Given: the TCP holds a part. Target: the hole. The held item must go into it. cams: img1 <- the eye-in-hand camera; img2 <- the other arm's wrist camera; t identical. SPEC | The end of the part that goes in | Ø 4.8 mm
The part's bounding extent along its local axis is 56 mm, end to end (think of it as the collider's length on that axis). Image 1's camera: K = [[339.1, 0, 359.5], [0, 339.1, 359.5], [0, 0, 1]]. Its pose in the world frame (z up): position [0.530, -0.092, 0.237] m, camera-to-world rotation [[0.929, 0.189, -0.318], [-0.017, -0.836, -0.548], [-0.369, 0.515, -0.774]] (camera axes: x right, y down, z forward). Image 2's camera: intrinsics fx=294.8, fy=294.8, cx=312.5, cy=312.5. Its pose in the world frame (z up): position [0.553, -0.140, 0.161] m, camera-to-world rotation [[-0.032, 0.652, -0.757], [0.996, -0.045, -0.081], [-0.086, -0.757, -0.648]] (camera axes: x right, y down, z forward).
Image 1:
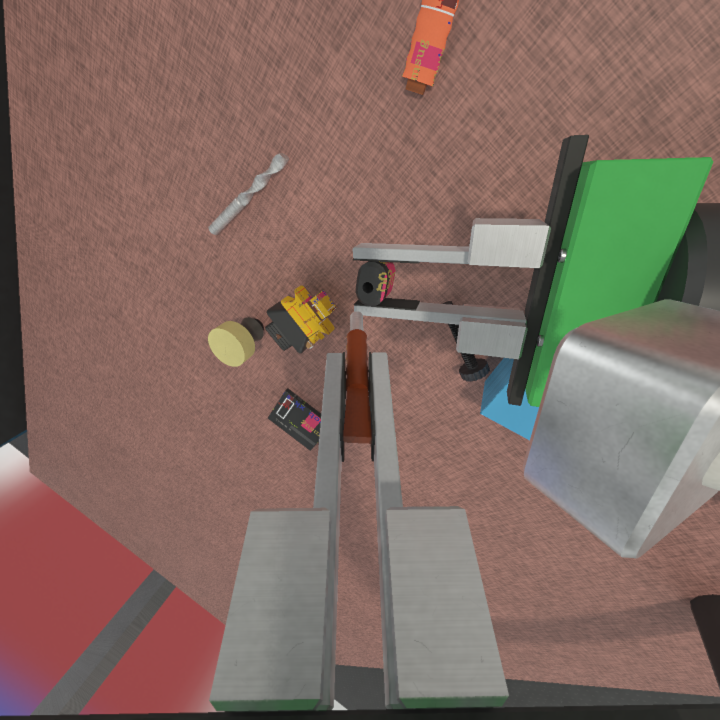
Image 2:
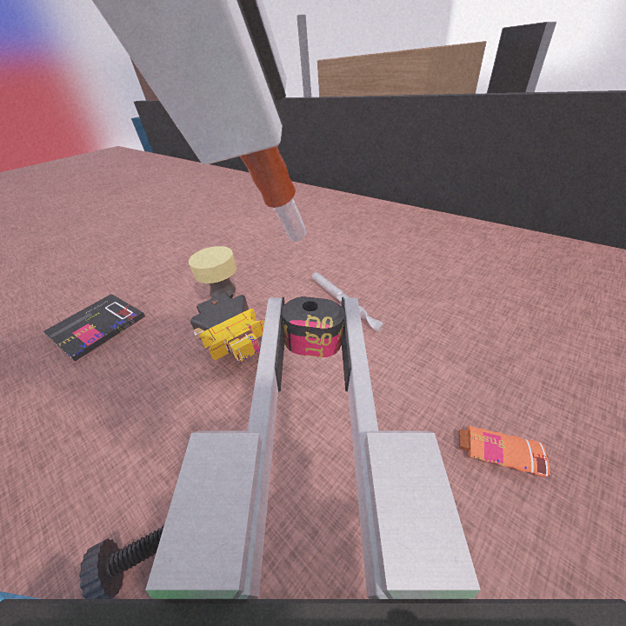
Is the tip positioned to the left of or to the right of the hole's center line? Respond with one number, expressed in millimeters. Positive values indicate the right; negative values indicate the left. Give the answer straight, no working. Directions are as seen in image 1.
5
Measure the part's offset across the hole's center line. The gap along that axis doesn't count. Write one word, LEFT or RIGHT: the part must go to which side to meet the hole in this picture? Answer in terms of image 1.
LEFT
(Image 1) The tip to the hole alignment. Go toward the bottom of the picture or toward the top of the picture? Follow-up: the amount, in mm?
Up, 3 mm
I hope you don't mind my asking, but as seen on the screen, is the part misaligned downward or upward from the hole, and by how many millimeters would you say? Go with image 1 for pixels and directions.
Downward, 3 mm
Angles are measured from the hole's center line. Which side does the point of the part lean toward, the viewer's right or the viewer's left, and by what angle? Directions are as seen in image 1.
The viewer's left, 20°
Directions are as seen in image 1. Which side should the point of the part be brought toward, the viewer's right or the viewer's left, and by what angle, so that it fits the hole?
The viewer's right, 20°
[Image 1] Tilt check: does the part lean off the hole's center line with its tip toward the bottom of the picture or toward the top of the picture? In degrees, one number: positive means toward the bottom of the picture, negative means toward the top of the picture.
-16
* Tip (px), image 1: [356, 316]
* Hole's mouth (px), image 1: [367, 287]
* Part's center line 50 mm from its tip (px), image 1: [357, 422]
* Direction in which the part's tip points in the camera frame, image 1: [-0.01, -0.69, 0.73]
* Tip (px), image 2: [297, 234]
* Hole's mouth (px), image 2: [310, 306]
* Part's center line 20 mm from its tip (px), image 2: [265, 164]
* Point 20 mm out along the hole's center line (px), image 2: [310, 252]
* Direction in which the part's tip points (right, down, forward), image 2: [0.27, 0.44, 0.86]
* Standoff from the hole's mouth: 28 mm
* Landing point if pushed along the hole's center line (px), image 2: [300, 317]
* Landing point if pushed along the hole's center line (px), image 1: [378, 295]
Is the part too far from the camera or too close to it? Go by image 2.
Too close to the camera, by 5 mm.
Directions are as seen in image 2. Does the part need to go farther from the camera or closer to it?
Farther from the camera, by 5 mm.
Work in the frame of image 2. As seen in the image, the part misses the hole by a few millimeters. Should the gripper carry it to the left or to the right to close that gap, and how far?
To the right, 3 mm
